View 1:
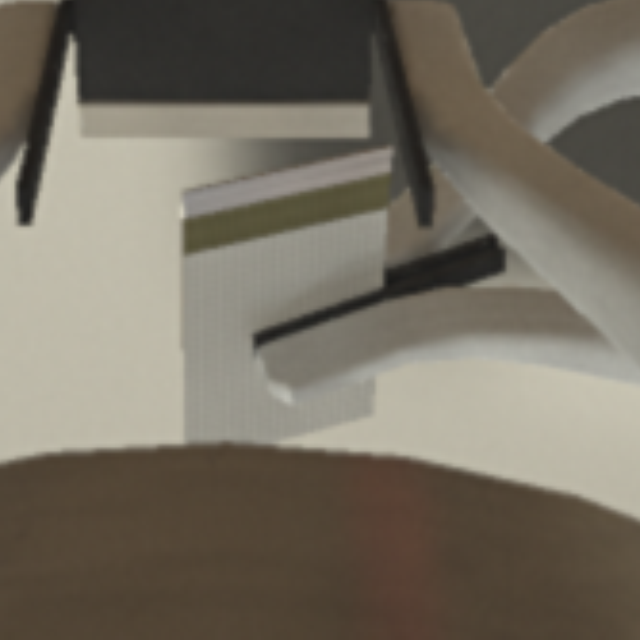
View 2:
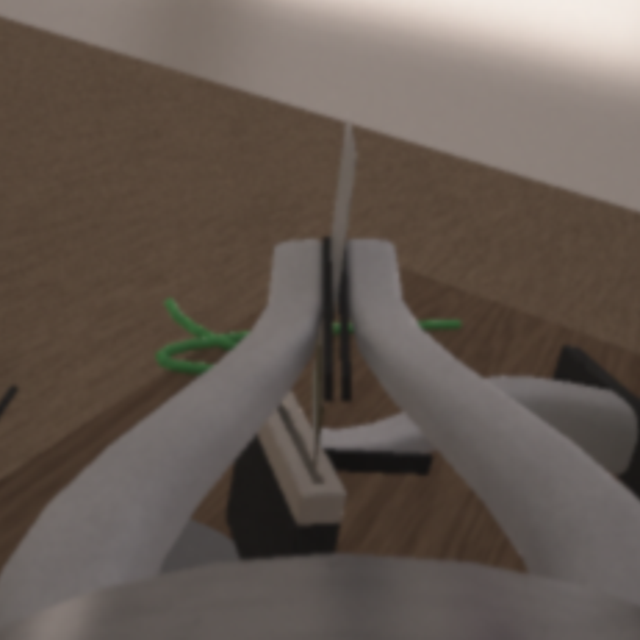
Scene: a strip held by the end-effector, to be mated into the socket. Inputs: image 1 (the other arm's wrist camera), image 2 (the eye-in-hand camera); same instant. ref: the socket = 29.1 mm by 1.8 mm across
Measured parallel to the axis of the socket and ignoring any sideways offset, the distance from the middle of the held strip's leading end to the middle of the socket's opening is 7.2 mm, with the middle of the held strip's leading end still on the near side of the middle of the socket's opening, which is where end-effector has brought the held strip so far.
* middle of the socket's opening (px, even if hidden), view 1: (223, 120)
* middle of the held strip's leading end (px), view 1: (289, 168)
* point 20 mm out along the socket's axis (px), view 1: (224, 250)
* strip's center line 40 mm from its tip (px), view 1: (281, 401)
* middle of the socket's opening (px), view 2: (292, 429)
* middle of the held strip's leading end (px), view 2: (314, 418)
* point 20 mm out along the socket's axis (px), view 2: (311, 321)
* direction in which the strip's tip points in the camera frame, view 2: [-0.11, 0.98, 0.18]
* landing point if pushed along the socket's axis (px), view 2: (307, 458)
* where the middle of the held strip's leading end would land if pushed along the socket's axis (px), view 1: (289, 120)
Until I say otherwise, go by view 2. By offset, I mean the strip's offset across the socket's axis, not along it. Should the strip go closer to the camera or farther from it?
Farther
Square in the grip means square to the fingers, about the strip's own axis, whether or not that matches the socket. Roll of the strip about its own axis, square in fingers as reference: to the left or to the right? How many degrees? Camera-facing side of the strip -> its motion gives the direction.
right, 0.7 degrees
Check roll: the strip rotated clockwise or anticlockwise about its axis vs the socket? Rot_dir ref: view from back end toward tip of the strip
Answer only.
clockwise
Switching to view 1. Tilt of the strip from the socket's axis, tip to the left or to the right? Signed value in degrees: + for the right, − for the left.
0.9
